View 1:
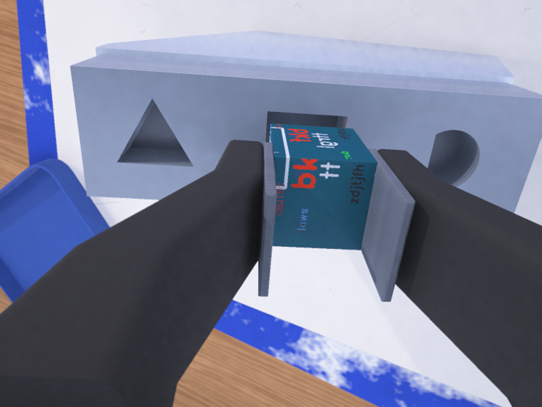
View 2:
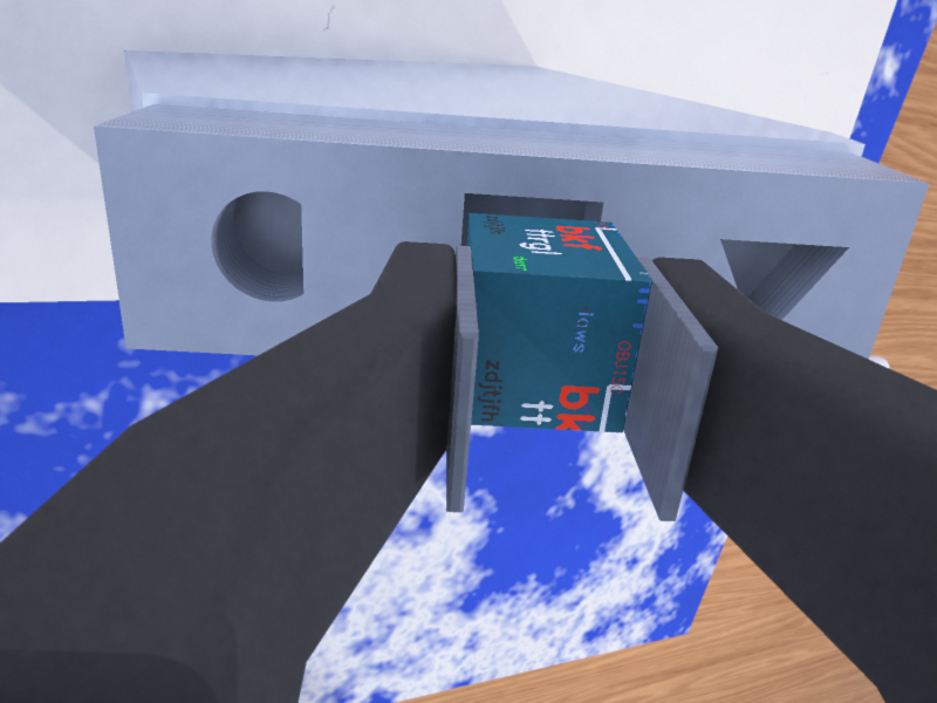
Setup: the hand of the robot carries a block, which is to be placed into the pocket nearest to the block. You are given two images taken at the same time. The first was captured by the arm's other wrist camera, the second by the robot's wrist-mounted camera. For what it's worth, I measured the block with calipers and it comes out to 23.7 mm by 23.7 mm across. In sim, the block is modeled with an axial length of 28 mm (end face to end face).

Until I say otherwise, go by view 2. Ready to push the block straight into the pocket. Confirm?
Yes. It's lined up and straight, so push it straight in.
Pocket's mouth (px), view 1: (303, 152)
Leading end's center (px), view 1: (307, 164)
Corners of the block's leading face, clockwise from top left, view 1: (270, 123), (352, 128), (340, 202), (264, 198)
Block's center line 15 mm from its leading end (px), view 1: (313, 185)
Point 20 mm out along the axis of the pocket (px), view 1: (310, 176)
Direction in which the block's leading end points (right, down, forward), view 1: [-0.03, -0.44, 0.90]
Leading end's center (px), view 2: (533, 284)
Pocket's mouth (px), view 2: (527, 264)
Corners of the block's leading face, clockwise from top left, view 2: (469, 212), (612, 222), (591, 350), (459, 343)
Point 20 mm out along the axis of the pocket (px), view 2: (538, 305)
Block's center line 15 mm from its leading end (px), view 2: (542, 319)
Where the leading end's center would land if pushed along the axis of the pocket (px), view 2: (527, 263)
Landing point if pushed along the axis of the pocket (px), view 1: (303, 152)
